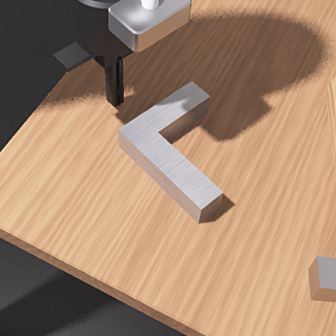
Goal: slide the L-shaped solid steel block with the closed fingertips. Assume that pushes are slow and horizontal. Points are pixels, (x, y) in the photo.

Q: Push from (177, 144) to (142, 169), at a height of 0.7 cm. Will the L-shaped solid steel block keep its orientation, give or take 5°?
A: Yes
